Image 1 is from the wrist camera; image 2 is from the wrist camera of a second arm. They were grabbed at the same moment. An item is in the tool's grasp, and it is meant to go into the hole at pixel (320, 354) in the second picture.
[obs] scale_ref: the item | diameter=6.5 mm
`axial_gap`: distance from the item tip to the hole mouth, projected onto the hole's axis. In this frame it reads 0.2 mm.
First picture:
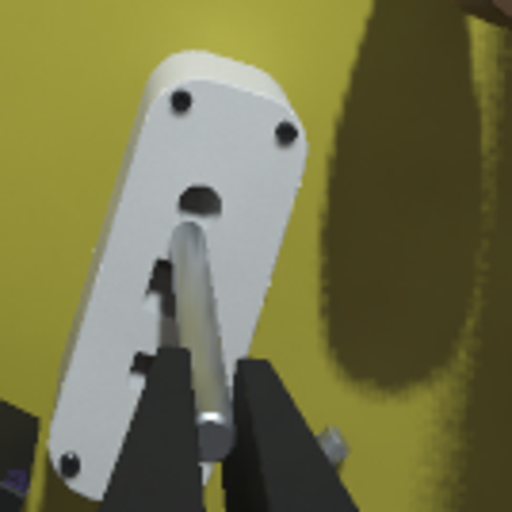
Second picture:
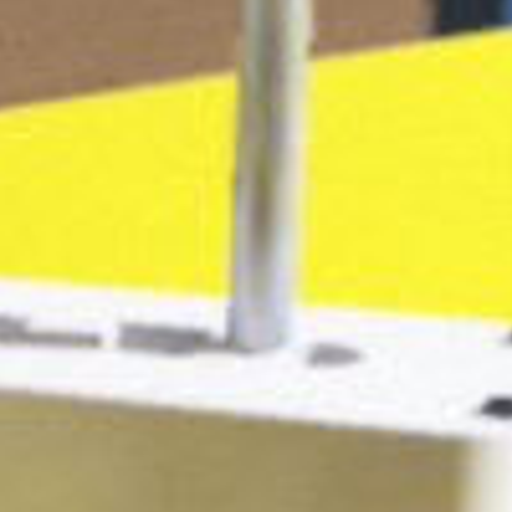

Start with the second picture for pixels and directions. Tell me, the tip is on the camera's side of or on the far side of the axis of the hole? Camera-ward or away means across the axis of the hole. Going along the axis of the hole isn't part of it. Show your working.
The second picture: tip at [259, 345], hole at [320, 354]
The first picture: tip at [188, 237], hole at [199, 207]
Let g be the gap along the axis, d the offset away from the second picture's camera, and s the offset to the right in the second picture
s ≈ -5.9 mm
In the second picture it looks 0.6 mm out along the axis: 0.95 g + 0.32 d = 0.6
In the first picture it looks -3.0 mm across the axis (right is positive): -0.97 d + 0.26 s = -3.0
Solving: g = 0.1 mm, d = 1.5 mm
=> Far side
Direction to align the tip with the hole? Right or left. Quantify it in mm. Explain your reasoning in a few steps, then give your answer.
Tip at [259, 345], hole at [320, 354]
Gap along the axis ≈ 0.2 mm
Pushed straight in, it lands at [259, 347]
Its miss has a component of 62.0 px left
Scale that way ≈ 10.57 px/mm
Offset = 62.0 / 10.57 = 5.9 mm
=> 5.9 mm right
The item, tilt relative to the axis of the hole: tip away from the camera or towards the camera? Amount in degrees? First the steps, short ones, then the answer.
If it were straight, the item would be seen about 72° from end-on
It's seen about 72° from end-on
Its tail end leans 72 - 72 = 0°
=> 0°
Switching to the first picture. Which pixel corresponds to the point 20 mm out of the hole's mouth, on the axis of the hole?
[206, 251]
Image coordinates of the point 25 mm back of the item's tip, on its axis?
[195, 298]
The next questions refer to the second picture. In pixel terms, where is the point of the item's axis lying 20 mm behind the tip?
[268, 141]
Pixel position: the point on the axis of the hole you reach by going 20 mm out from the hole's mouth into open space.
[331, 148]
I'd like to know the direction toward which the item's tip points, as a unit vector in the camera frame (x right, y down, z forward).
[0.02, 0.92, 0.38]
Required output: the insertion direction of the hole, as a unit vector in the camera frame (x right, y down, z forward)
[0.03, 0.92, 0.38]
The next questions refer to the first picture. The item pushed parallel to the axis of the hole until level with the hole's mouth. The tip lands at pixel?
[188, 236]
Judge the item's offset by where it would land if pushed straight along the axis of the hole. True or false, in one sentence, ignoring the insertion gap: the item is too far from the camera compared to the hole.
True, it is too far from the camera.
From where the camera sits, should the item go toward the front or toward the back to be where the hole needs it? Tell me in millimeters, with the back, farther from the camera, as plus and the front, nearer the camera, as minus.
-5.3 mm
